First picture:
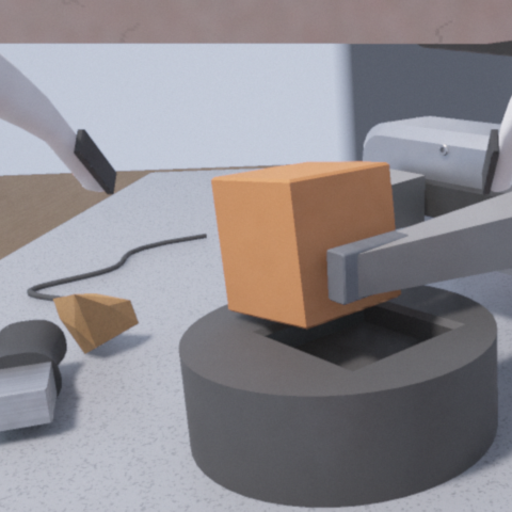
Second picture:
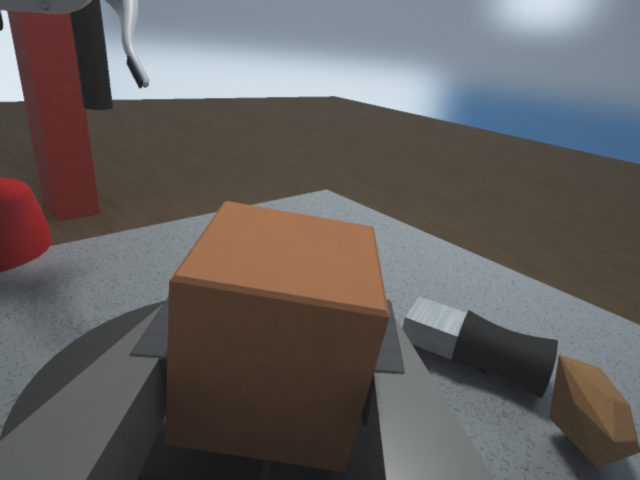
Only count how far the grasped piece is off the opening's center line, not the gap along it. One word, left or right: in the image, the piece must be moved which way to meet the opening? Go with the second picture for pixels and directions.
left
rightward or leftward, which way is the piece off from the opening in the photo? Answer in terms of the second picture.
rightward
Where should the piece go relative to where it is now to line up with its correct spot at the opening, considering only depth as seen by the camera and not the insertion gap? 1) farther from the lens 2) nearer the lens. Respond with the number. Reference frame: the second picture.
1
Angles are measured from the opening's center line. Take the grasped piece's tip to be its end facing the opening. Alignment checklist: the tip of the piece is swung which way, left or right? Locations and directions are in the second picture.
left
